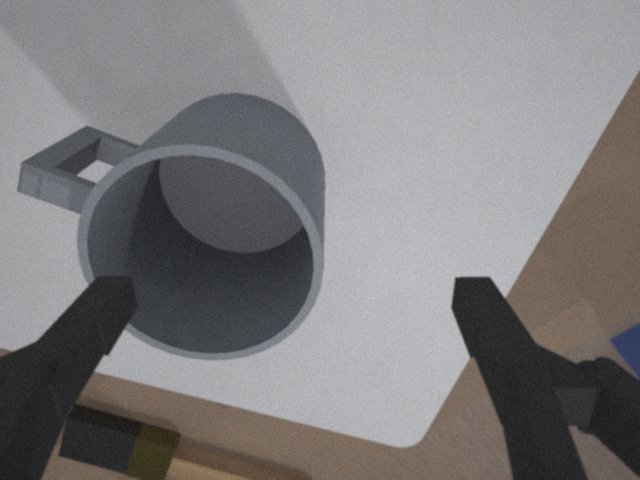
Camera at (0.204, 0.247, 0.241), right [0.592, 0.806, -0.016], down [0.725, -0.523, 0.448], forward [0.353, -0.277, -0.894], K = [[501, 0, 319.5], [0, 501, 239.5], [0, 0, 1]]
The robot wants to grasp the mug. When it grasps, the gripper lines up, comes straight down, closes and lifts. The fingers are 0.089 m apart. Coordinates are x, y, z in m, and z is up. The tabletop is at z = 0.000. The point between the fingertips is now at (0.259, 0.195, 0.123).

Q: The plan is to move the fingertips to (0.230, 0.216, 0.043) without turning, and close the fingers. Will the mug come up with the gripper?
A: No

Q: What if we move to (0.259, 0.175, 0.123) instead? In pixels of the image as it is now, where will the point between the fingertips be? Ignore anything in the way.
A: (239, 327)

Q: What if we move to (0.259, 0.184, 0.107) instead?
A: (268, 282)

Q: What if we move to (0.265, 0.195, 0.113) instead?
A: (307, 287)

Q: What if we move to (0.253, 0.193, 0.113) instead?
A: (276, 263)

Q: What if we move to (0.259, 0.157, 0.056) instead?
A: (232, 250)

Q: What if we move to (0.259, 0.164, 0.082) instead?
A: (235, 272)

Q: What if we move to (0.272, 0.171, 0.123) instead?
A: (256, 358)

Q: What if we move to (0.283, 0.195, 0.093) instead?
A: (340, 292)
